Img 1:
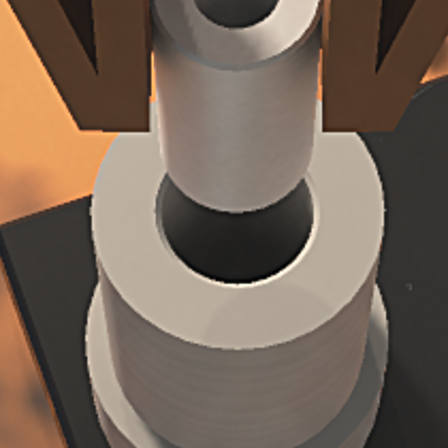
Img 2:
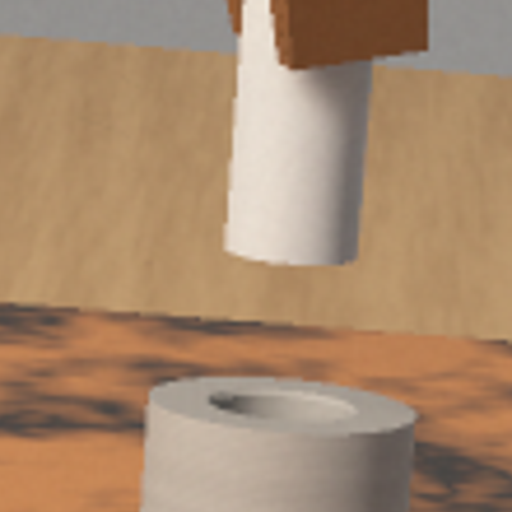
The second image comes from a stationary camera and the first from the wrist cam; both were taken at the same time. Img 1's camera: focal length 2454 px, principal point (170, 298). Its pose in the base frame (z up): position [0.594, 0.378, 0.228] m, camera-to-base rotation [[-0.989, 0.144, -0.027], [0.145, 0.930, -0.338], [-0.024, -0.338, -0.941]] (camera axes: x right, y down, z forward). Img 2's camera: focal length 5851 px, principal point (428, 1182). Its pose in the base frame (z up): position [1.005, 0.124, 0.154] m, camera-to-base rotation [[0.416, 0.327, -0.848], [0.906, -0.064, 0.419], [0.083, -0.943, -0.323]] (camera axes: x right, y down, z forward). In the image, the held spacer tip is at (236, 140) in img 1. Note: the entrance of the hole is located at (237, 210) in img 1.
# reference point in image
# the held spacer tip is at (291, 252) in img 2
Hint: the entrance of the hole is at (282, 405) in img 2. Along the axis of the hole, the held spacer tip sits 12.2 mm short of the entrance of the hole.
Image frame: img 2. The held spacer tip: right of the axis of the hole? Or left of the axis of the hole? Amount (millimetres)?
left, 0.2 mm

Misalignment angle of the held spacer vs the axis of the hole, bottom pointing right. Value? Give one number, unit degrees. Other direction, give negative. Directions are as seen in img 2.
-0.1

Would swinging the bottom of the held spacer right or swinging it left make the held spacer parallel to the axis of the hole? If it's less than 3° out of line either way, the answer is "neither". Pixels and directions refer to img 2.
neither
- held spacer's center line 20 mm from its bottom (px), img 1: (236, 9)
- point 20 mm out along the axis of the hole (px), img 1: (238, 96)
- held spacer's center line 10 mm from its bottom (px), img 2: (301, 125)
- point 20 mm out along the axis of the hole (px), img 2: (301, 154)
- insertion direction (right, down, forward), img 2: [-0.08, 0.94, 0.32]
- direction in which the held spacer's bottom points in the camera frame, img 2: [-0.09, 0.94, 0.32]
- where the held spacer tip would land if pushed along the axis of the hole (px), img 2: (279, 405)
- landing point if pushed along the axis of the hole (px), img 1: (236, 207)
